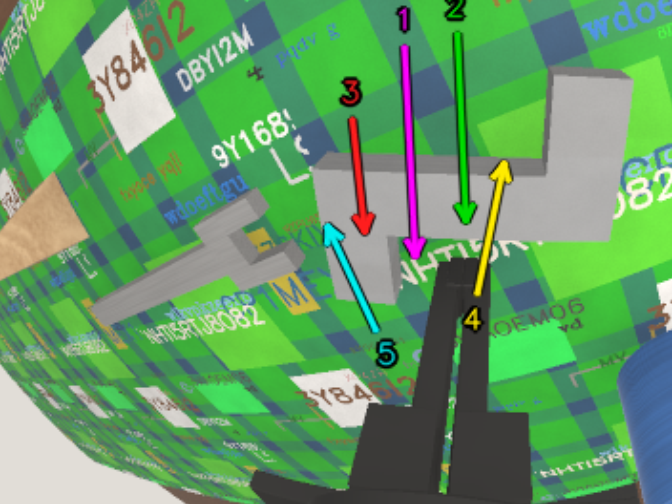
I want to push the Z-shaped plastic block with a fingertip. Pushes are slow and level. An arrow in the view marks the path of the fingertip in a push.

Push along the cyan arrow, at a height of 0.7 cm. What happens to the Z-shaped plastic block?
It slides, and turns clockwise by about 20° (seen from above).

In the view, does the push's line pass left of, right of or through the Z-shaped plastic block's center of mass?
Left of it

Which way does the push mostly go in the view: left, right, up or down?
up

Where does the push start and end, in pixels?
From (375, 330) to (327, 226)
